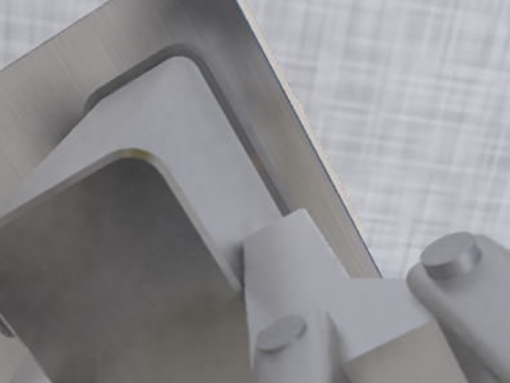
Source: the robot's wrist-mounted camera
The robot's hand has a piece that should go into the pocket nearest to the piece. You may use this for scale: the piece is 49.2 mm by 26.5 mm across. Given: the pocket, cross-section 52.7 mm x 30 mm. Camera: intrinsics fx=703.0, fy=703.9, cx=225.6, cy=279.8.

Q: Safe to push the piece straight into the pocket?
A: Yes. It's lined up and straight, so guide it straight in.
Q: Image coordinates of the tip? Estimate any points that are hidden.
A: (192, 173)
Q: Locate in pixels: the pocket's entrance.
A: (196, 177)
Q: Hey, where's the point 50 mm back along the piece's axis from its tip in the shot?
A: (180, 251)
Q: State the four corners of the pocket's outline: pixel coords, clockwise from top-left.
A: (79, 110), (193, 40), (305, 238), (199, 294)
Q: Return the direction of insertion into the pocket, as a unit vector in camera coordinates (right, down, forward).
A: [0.00, -0.40, 0.92]
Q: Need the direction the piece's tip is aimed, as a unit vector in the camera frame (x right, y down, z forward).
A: [0.00, -0.40, 0.91]
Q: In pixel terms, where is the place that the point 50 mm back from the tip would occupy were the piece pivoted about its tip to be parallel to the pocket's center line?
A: (181, 251)
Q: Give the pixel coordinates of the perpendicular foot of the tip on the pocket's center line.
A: (196, 177)
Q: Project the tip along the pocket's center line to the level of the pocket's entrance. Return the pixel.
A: (192, 172)
